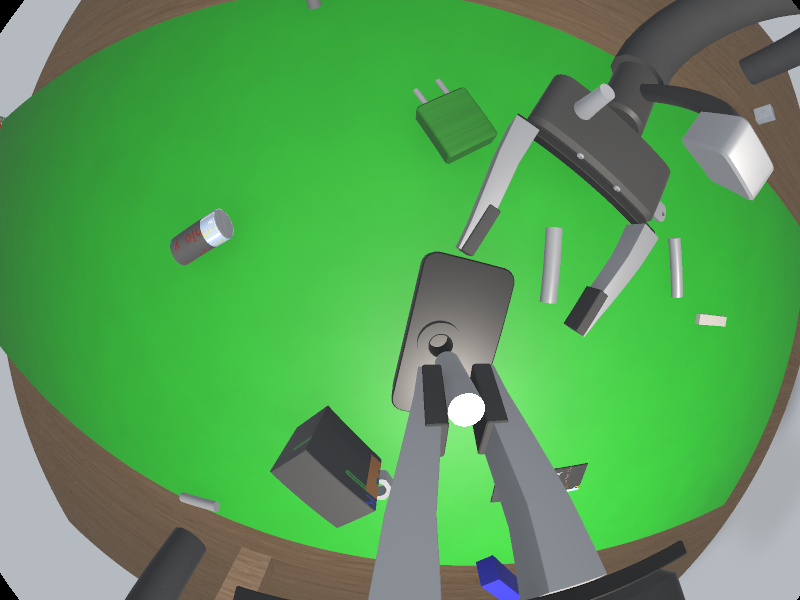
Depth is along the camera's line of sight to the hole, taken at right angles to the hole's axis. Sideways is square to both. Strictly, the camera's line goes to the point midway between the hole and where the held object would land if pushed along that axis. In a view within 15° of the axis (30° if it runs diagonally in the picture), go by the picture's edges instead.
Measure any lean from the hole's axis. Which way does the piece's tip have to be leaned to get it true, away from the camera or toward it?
Toward
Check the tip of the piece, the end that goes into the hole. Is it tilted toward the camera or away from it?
Away from it
